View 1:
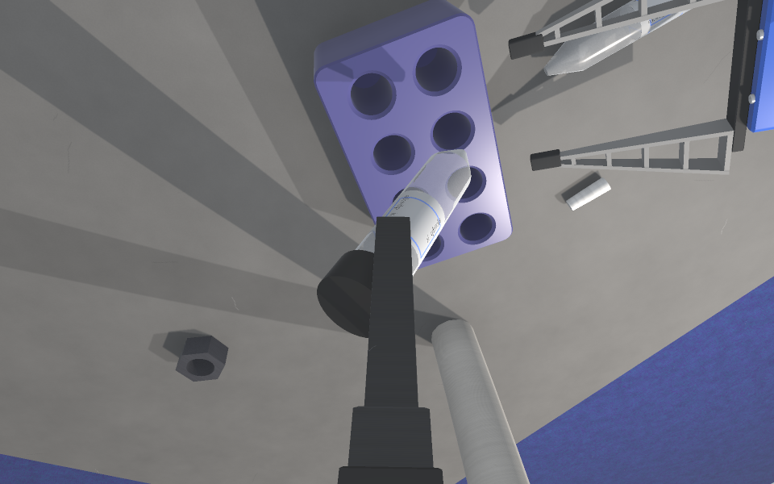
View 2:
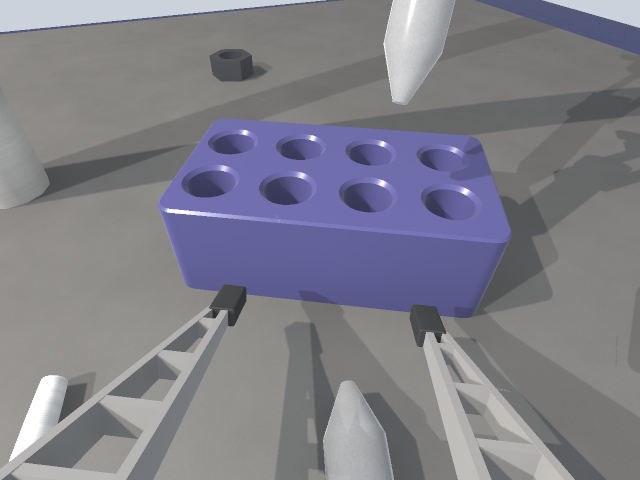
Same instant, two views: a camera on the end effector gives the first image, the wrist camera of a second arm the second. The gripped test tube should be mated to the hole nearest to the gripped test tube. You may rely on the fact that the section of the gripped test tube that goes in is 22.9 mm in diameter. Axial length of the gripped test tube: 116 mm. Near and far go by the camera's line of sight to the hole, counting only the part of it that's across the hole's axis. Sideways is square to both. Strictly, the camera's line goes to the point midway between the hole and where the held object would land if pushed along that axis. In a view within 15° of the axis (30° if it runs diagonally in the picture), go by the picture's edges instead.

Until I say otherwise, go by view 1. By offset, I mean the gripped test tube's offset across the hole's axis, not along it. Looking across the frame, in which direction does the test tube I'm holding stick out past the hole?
To the left.

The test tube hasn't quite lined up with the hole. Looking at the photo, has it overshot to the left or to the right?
It has overshot to the left.

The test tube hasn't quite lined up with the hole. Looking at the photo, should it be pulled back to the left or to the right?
It should be pulled back to the right.

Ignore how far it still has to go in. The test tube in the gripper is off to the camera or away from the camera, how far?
To the camera, 9.3 mm.

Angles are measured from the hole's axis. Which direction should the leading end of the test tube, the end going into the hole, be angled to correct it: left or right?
left

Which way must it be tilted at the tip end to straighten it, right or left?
left
